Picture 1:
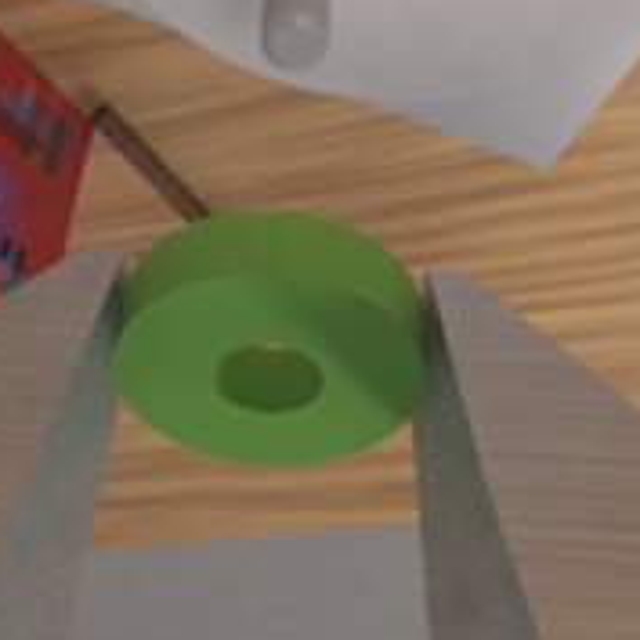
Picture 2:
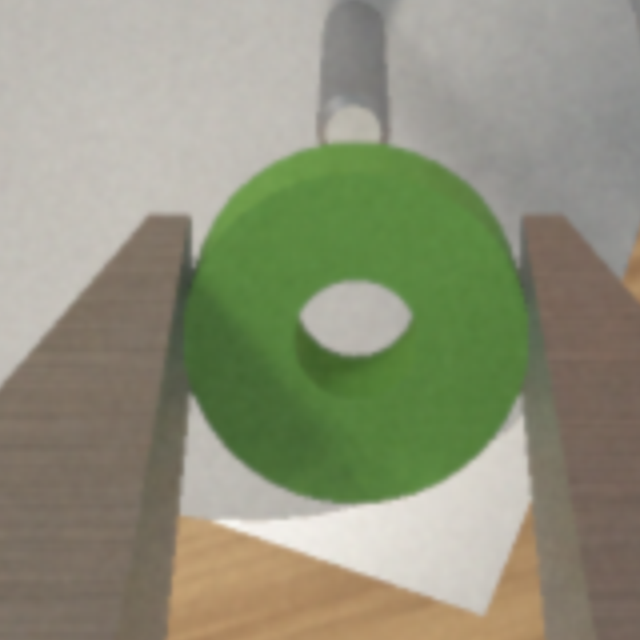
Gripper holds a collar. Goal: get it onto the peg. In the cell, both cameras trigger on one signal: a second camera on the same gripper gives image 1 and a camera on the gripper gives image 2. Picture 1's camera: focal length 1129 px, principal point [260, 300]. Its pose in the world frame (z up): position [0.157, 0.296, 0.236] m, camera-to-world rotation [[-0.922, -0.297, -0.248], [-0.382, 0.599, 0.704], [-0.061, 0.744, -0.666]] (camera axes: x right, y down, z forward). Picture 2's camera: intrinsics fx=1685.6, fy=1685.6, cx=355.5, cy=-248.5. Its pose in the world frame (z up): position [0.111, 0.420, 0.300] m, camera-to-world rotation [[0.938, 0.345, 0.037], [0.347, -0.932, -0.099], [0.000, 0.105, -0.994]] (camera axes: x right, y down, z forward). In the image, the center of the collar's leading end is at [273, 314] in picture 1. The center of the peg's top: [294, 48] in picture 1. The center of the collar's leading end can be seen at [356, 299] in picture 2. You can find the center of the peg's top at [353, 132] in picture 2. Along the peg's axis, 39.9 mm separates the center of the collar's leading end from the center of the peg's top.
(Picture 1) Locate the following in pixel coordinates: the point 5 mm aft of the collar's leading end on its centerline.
[269, 358]

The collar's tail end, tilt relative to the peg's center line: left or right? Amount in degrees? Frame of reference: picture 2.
0.0°

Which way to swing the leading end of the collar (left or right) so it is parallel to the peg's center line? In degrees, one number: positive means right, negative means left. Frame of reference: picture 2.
0.0

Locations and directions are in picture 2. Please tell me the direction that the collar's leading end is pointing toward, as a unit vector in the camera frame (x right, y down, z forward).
[0.00, -0.11, 0.99]

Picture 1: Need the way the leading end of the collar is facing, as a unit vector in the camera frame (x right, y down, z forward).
[0.06, -0.74, 0.67]

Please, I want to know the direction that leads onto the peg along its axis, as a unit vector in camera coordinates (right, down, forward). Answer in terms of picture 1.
[0.06, -0.74, 0.67]

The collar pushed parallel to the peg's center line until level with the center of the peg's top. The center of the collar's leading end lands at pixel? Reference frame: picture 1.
[292, 47]

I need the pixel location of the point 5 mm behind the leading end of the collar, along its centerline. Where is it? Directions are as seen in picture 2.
[356, 326]

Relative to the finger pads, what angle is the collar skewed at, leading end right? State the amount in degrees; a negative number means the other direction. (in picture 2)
0.0

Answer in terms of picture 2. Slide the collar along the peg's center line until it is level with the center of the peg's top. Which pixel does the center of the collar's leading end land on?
[356, 133]

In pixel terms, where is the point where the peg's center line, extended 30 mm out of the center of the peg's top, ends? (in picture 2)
[352, 248]

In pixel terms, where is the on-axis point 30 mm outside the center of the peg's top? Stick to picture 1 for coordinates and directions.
[281, 236]
